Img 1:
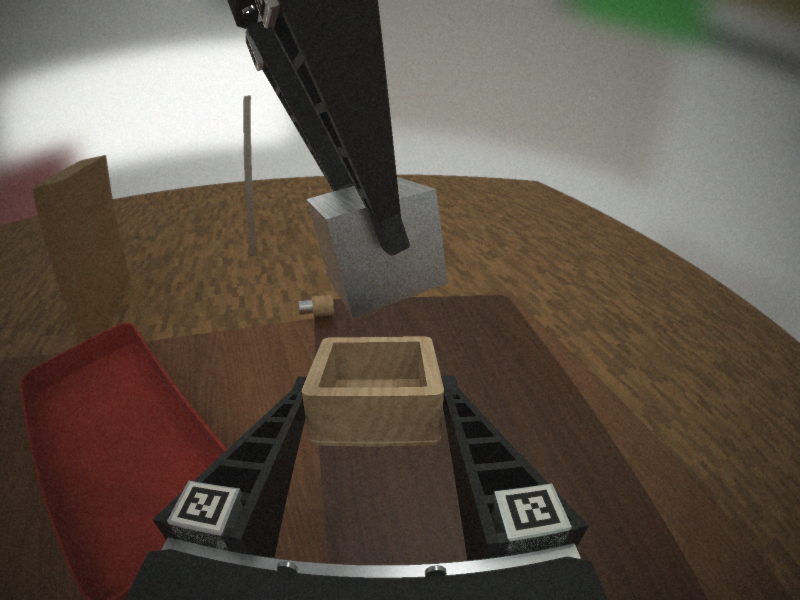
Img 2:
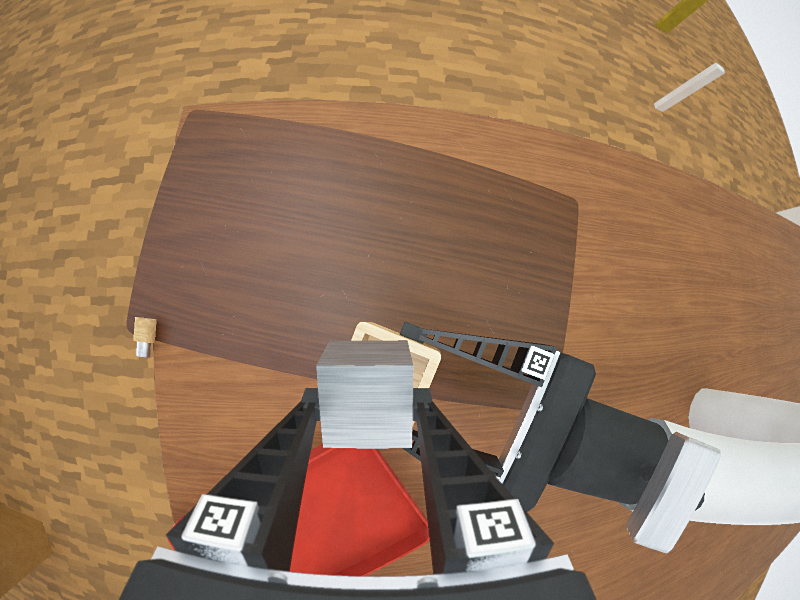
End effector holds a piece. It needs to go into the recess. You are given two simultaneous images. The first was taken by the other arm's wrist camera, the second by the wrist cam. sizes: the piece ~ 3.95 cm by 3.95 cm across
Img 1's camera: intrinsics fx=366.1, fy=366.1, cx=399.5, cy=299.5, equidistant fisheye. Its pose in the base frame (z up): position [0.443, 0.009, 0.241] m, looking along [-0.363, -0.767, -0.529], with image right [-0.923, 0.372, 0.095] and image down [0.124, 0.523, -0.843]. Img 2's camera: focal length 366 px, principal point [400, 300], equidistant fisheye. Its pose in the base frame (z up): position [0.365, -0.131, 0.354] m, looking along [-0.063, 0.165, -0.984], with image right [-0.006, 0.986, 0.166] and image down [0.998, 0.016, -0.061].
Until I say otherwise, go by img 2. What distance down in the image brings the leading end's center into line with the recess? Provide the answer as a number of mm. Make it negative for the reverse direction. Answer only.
+5.9
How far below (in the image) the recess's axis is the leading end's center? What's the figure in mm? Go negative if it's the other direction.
-5.9
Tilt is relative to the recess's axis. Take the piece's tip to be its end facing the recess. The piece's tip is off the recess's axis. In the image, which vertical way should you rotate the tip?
Down
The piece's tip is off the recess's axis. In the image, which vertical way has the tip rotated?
Up
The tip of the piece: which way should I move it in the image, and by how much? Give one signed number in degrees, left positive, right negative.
-8°
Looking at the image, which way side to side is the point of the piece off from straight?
Left
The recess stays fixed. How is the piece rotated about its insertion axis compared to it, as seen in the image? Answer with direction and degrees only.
counterclockwise 21 degrees
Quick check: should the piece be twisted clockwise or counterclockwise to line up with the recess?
clockwise
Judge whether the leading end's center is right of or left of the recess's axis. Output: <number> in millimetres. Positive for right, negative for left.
-2.6
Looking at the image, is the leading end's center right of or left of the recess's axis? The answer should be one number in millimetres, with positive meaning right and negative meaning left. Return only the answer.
-2.6
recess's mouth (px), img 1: [374, 362]
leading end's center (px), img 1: [383, 280]
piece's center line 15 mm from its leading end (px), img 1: [376, 247]
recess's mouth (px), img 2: [384, 378]
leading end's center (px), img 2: [369, 376]
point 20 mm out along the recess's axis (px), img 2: [379, 383]
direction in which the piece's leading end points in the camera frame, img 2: [-0.04, -0.16, 0.99]
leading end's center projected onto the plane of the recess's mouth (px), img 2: [379, 368]
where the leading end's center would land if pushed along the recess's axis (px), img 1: [384, 357]
